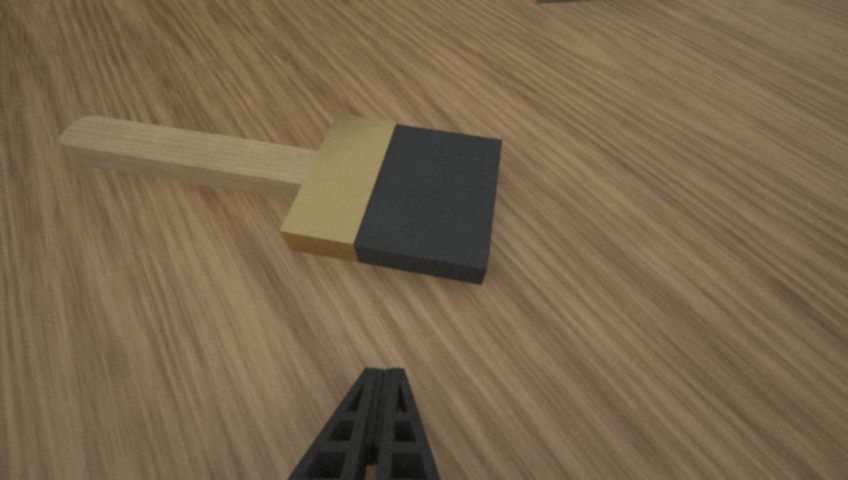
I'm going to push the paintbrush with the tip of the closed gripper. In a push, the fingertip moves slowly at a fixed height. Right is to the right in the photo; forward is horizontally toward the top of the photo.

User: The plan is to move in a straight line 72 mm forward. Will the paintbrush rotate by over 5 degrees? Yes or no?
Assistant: Yes
